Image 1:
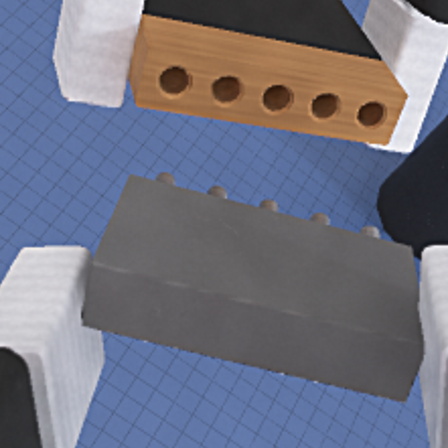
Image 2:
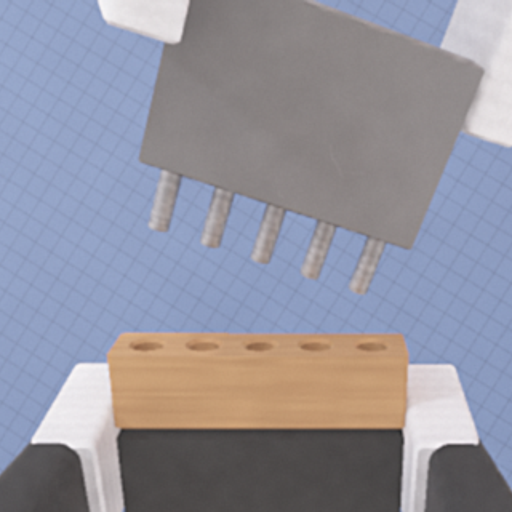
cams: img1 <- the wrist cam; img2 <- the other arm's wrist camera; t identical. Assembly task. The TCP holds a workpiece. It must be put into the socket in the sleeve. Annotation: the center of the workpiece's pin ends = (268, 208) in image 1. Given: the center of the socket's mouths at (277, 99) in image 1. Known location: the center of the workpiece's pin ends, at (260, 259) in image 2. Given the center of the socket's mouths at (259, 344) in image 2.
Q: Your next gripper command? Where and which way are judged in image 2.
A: Swing the workpiece's tail end 18° left and 7° to the far side, pivoting on its leading end. Move the workpiece 13.8 mm to the near side. Then guide it straight in.
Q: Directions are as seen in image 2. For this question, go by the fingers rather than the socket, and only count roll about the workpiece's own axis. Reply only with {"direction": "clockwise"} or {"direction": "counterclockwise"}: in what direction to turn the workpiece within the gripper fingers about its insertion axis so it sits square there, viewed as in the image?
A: {"direction": "counterclockwise"}
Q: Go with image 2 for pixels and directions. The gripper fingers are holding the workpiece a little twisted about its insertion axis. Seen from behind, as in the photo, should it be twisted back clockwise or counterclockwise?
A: Counterclockwise
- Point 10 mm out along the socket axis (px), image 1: (293, 133)
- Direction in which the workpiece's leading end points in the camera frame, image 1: [0.01, -0.47, 0.88]
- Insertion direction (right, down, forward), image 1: [-0.27, -0.61, 0.75]
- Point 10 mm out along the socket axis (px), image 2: (257, 276)
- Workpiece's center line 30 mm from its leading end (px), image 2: (322, 61)
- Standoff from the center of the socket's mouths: 8.9 mm
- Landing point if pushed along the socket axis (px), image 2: (261, 314)
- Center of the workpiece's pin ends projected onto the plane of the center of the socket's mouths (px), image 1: (255, 176)
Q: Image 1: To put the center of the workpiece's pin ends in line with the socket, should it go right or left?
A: Right
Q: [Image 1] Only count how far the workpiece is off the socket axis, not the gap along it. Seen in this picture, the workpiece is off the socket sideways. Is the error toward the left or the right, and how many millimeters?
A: Toward the left, 8.0 mm
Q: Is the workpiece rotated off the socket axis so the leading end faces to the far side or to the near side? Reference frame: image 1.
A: Far side
